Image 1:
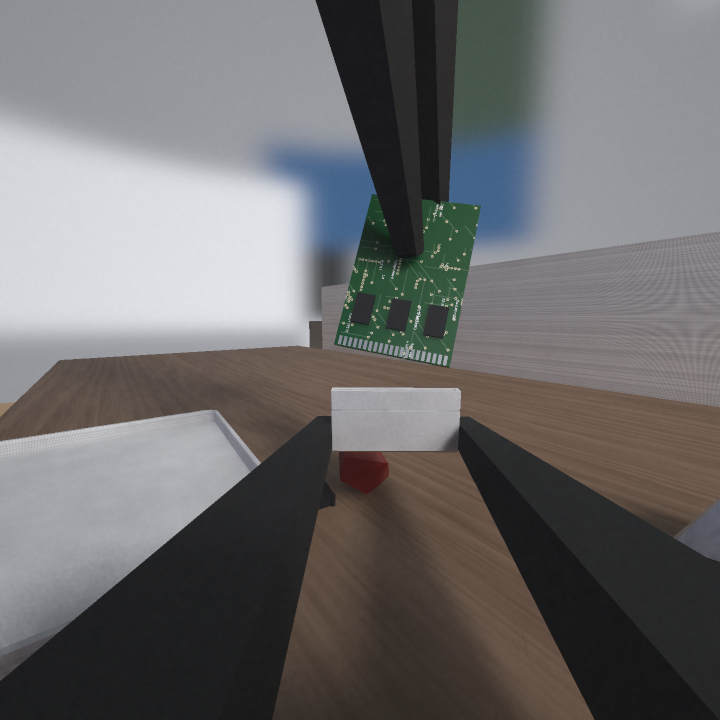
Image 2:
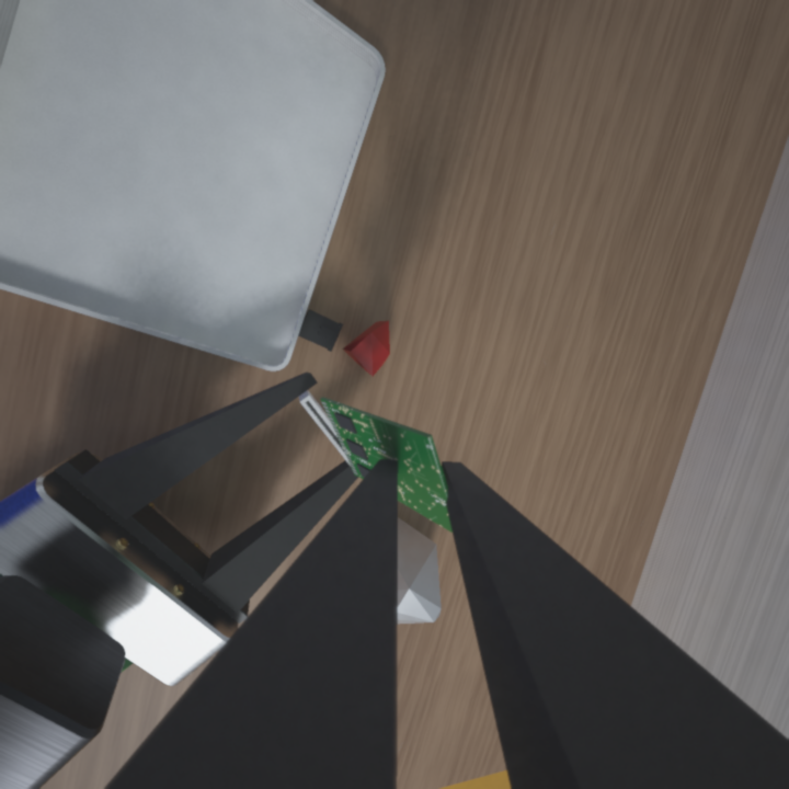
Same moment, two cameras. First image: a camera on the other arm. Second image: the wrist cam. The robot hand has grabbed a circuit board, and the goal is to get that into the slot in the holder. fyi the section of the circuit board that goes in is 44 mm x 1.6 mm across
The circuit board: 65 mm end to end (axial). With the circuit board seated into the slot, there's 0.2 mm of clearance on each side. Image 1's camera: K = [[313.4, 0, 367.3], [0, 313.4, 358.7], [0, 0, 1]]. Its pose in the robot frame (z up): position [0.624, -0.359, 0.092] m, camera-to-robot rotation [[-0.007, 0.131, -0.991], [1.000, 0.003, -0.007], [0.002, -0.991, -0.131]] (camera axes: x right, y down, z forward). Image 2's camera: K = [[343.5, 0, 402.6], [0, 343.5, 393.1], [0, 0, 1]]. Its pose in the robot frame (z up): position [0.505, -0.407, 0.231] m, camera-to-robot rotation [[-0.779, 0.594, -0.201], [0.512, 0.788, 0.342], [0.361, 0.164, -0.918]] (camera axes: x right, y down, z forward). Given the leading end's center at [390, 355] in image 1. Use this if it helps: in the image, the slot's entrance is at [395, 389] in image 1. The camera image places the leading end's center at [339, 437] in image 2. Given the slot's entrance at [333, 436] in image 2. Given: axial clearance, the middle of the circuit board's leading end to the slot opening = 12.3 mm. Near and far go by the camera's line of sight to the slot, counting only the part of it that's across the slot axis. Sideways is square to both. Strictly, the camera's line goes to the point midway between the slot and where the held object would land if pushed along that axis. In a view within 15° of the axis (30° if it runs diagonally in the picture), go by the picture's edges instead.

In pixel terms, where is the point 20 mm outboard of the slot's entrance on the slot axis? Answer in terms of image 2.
[340, 449]
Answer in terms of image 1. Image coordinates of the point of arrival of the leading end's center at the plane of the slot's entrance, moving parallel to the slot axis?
[389, 387]
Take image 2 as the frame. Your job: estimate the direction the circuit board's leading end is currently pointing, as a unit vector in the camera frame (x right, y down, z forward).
[-0.67, -0.17, 0.73]
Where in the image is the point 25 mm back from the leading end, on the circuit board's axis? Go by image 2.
[372, 453]
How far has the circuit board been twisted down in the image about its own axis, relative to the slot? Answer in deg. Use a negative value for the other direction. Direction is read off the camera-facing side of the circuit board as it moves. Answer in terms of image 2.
-10
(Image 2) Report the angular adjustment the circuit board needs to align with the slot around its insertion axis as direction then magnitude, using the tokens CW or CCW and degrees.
CCW 10
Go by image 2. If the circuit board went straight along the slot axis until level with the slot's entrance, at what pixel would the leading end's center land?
[335, 430]
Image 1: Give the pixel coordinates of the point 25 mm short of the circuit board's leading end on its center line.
[404, 293]
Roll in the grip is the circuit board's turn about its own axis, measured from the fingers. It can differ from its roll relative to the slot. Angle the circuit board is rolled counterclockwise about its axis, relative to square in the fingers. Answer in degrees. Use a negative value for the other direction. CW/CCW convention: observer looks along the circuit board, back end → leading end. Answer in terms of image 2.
+25
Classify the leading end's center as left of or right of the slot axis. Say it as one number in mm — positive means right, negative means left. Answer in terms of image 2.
+2
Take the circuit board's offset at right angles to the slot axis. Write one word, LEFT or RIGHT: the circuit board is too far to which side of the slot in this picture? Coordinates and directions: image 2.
RIGHT
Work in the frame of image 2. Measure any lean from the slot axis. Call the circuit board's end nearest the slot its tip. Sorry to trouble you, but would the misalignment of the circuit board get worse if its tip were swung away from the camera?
No
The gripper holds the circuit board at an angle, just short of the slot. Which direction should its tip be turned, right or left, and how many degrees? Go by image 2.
Right, 20 degrees
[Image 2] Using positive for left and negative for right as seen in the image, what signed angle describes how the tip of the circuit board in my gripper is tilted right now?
20°
